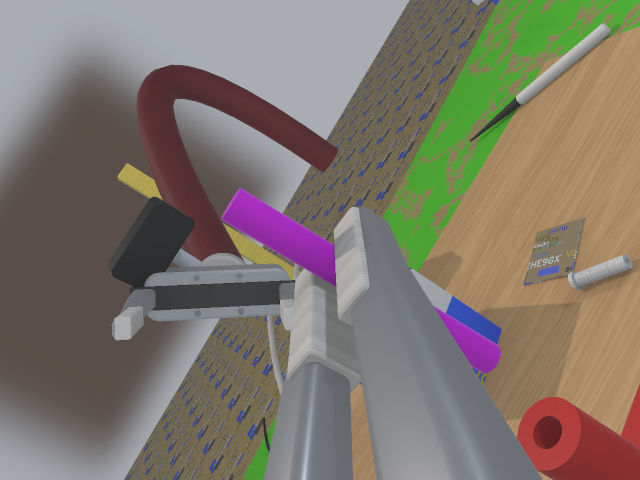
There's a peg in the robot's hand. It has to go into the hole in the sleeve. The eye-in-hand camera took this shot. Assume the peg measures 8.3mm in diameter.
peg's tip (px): [488, 358]
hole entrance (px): [547, 432]
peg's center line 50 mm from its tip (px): [330, 263]
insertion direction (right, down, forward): [0.81, 0.53, 0.25]
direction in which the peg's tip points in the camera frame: [0.83, 0.51, 0.24]
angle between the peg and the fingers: 90°
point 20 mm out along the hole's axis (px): [492, 397]
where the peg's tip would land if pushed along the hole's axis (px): [552, 399]
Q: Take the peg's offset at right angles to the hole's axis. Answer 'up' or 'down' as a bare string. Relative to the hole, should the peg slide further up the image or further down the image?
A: down
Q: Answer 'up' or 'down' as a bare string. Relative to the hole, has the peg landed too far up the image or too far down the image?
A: up
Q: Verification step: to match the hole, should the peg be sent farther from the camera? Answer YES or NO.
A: NO
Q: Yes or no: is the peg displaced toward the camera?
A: No
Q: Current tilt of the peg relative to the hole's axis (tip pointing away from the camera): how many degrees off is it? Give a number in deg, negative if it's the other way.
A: -1
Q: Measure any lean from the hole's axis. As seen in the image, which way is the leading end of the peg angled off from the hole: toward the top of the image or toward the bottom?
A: top
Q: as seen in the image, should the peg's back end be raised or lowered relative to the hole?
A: it should be raised.
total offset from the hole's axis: 9.0 mm
